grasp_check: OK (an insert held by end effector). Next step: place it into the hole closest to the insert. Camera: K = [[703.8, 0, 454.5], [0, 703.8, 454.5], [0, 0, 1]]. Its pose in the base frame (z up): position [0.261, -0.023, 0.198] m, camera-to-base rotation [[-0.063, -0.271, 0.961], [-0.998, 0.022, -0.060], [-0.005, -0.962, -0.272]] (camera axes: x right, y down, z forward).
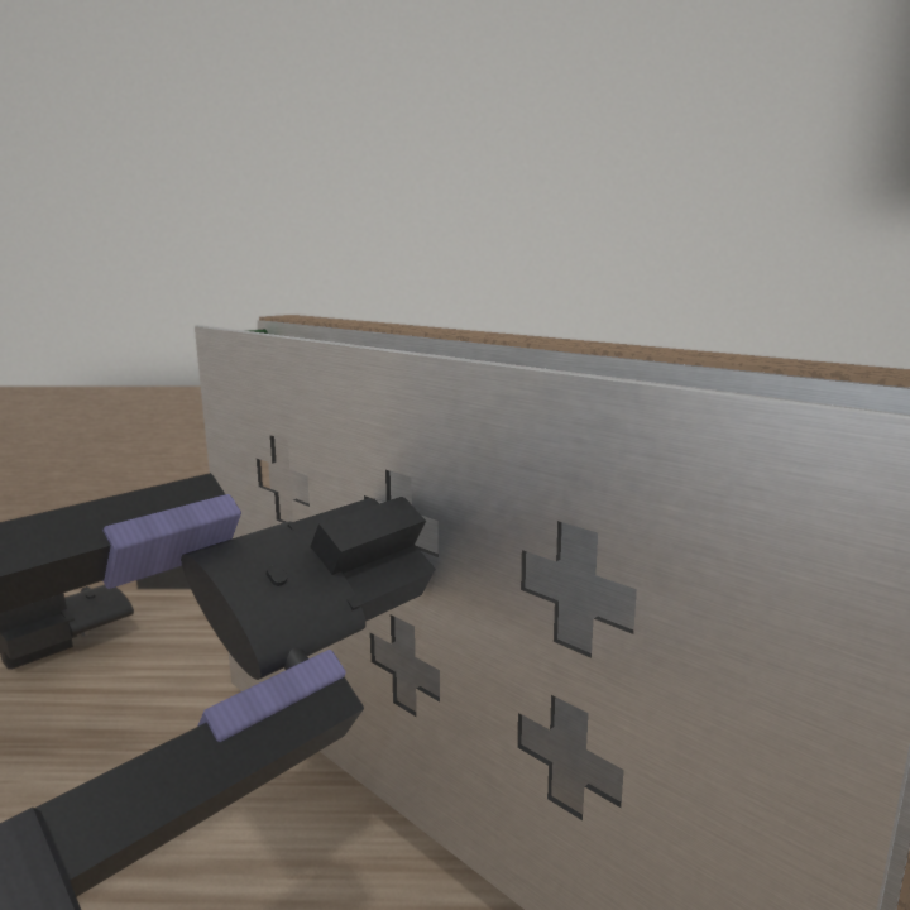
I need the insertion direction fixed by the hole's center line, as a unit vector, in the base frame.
[0.68, -0.73, 0.00]
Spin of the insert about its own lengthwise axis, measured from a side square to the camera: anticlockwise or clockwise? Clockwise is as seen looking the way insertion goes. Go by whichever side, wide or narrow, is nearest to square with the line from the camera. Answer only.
Anticlockwise
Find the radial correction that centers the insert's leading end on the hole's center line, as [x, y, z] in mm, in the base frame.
[-0.1, -0.1, 6.0]
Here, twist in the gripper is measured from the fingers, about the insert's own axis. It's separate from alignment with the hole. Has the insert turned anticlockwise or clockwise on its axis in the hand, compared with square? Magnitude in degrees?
4.9° anticlockwise
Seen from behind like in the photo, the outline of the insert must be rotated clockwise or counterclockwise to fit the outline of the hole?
counterclockwise
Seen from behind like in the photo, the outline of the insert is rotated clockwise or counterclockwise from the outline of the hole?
clockwise
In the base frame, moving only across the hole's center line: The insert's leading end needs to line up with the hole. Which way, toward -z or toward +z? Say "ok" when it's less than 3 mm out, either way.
+z
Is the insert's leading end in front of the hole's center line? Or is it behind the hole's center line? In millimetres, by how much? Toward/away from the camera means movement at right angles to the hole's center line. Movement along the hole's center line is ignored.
3 mm behind
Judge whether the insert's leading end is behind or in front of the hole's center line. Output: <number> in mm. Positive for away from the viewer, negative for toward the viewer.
3
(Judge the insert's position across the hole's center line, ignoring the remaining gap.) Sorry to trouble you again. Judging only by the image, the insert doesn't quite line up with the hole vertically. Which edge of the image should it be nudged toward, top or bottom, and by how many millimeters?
Top, 5 mm
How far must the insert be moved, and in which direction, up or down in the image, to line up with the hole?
5 mm up
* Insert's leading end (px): (399, 544)
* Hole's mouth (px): (399, 525)
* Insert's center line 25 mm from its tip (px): (331, 570)
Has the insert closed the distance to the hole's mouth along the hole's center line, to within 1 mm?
Yes
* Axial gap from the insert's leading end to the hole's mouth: 0 mm
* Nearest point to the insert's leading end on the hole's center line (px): (399, 525)
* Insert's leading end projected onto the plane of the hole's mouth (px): (399, 543)
